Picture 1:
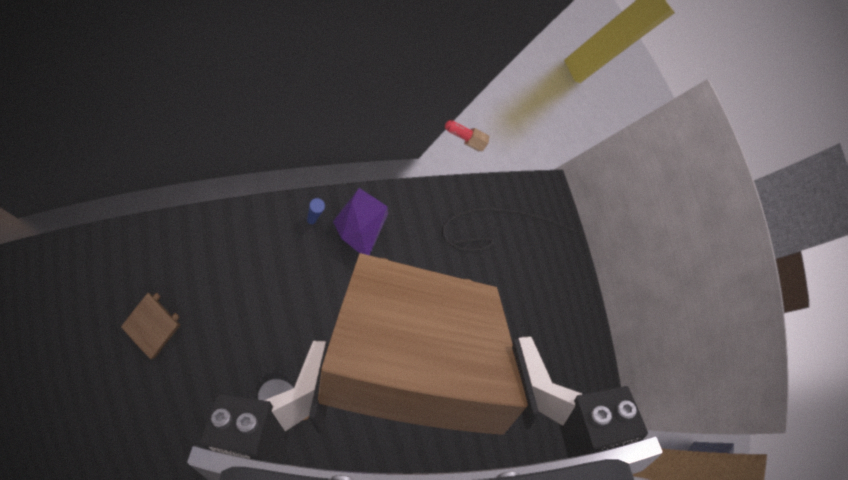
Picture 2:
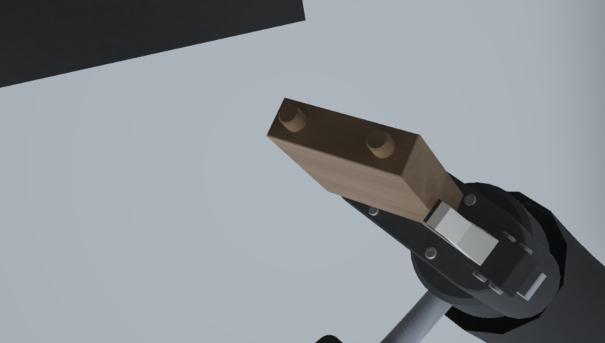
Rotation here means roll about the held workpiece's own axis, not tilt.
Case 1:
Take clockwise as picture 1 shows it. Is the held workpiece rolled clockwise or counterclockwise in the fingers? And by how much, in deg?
17° clockwise
